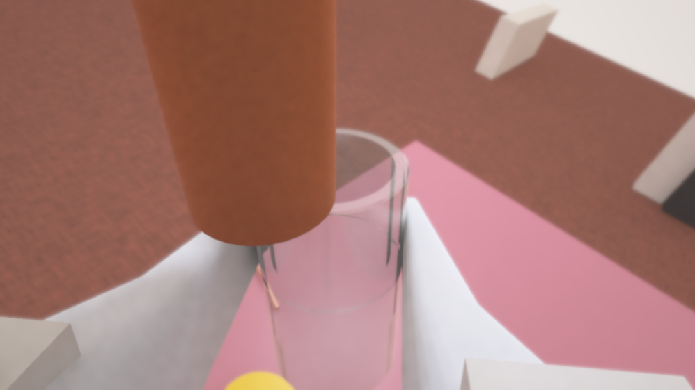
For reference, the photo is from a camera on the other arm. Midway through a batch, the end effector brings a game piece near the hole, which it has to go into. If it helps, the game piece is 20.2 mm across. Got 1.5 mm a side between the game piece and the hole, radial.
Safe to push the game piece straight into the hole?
No. Tilt the game piece's back end 4.0° farther from the camera, pivoting on its leading end. Move the game piece 10 mm right and 13 mm farther from the camera. Then slide it straight in.
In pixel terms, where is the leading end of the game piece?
(263, 196)
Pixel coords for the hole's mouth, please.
(327, 164)
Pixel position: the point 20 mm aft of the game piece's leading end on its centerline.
(245, 57)
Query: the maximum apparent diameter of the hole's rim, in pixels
136 px
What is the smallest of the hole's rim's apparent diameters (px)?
71 px
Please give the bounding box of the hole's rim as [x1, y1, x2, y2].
[259, 133, 395, 204]
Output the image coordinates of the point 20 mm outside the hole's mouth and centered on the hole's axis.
(322, 45)
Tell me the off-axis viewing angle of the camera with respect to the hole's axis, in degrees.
59.0°
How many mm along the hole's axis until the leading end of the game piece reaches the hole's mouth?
3 mm
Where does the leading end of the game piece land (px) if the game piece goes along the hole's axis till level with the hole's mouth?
(266, 215)
